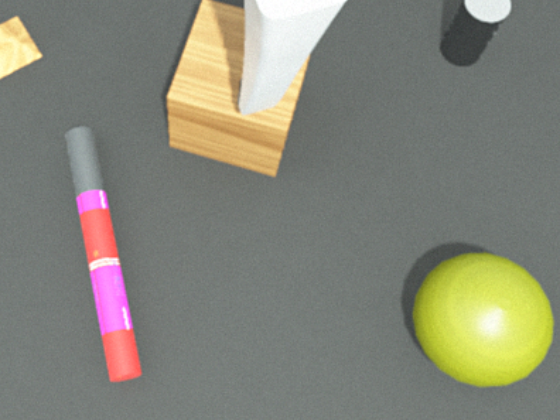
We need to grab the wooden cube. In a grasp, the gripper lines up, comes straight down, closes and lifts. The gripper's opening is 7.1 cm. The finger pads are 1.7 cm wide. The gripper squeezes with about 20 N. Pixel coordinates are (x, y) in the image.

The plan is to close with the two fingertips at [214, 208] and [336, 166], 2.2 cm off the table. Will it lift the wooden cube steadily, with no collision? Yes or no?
No
